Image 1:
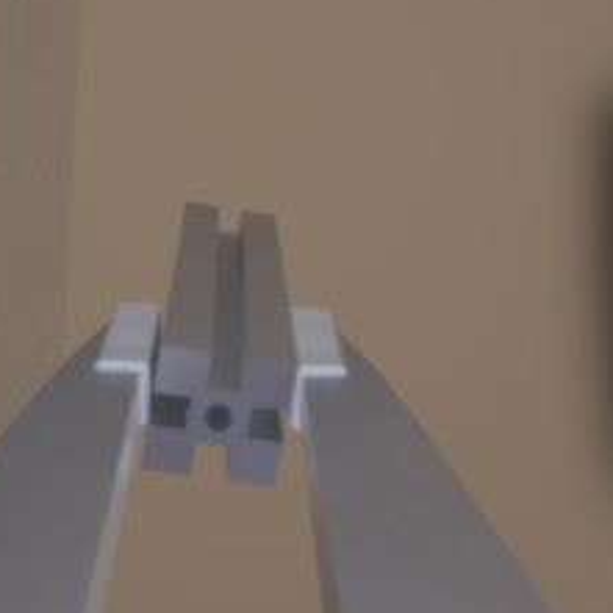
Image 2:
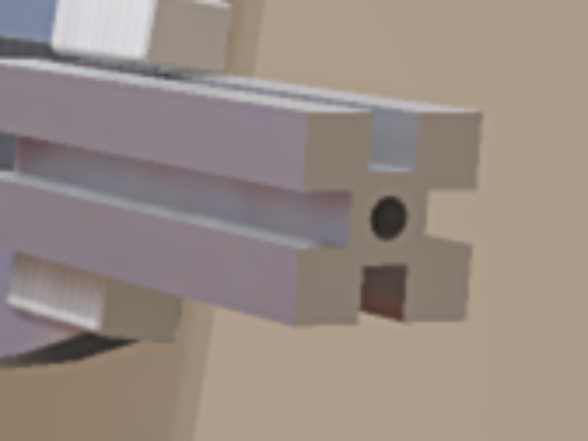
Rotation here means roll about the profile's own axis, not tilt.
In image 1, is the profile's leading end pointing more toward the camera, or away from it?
Away

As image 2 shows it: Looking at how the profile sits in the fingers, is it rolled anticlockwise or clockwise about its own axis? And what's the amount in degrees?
Anticlockwise, 8 degrees

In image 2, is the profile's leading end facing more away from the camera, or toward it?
Toward

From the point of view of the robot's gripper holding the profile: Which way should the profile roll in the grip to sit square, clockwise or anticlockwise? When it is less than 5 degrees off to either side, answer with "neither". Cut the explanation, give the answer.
Anticlockwise
